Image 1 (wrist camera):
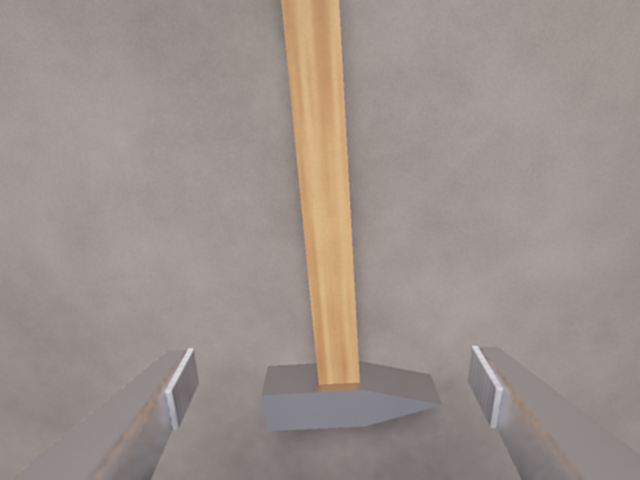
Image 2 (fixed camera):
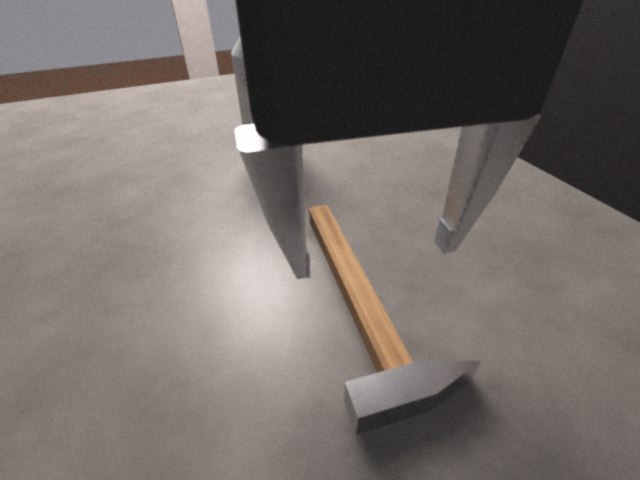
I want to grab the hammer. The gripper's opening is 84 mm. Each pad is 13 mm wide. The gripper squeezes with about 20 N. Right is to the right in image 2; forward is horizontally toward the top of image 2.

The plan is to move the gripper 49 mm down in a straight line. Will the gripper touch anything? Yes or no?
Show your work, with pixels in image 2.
Path of the gripper's tip: [375, 259] to [369, 310]
Height above the table: 64 mm to 15 mm
Nothing is in the way.
Answer: No
